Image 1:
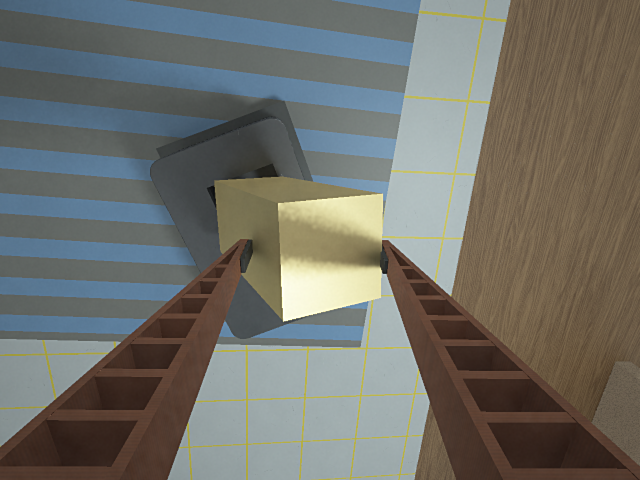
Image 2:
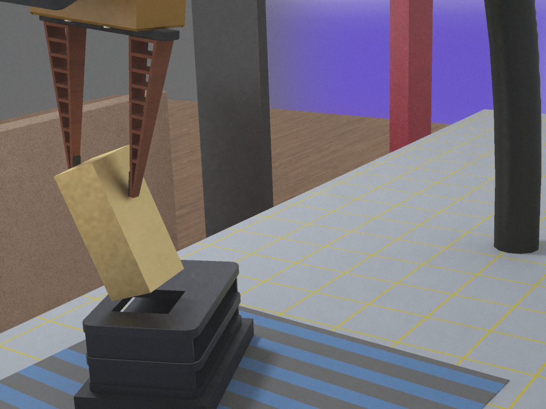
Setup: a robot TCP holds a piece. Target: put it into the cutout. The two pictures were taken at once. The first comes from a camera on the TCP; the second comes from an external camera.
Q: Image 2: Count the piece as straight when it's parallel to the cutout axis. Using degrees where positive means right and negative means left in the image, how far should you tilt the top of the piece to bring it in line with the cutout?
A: 18.9°

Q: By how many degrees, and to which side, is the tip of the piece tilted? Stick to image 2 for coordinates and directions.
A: 18.9° to the right

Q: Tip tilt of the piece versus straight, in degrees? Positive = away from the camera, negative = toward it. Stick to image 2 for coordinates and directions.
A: -9.2°

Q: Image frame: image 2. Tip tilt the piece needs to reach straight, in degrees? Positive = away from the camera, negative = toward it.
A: +9.2°

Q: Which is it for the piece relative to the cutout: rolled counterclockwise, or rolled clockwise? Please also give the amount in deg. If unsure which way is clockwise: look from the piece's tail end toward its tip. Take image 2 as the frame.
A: Clockwise, 19.8°
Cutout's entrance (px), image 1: [253, 207]
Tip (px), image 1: [252, 213]
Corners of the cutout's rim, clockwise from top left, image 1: [206, 188], [272, 163], [297, 226], [235, 249]
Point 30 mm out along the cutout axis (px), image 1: [250, 221]
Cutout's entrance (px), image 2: [149, 300]
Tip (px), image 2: [148, 284]
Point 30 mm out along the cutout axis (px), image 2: [146, 262]
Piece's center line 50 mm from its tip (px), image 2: [119, 222]
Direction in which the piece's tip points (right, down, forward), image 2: [0.38, 0.91, 0.18]
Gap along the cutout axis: 13 mm
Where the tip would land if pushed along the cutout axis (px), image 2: [149, 300]
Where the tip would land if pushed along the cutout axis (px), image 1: [253, 207]

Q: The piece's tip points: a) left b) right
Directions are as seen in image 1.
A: a
